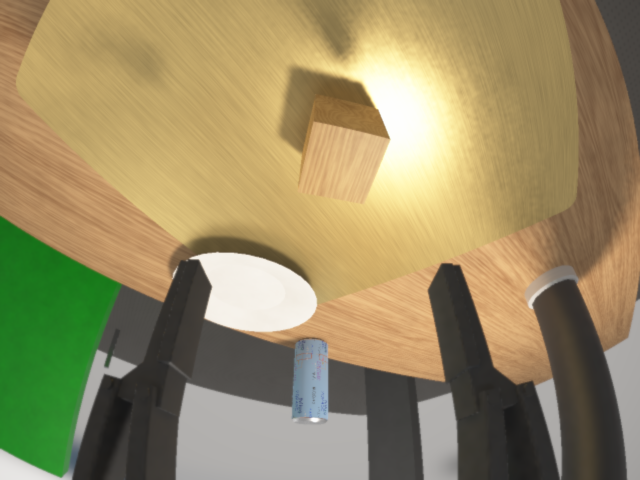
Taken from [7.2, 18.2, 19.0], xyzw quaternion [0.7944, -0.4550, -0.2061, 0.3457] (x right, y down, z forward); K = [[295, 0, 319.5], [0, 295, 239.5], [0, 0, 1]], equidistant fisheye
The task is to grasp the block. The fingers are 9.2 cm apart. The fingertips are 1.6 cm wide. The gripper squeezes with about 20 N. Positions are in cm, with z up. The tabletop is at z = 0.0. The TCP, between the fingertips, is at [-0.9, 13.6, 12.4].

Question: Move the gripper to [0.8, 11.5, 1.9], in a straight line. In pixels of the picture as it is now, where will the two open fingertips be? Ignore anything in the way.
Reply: [291, 137] and [430, 143]

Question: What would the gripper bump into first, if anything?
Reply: Nothing

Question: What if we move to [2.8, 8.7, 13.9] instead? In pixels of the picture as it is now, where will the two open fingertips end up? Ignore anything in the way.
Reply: [364, 301] and [563, 290]

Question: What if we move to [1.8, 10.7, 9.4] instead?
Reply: [304, 209] and [494, 215]

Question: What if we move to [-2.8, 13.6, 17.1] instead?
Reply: [174, 392] and [415, 403]

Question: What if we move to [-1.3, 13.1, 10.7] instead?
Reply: [223, 252] and [425, 255]
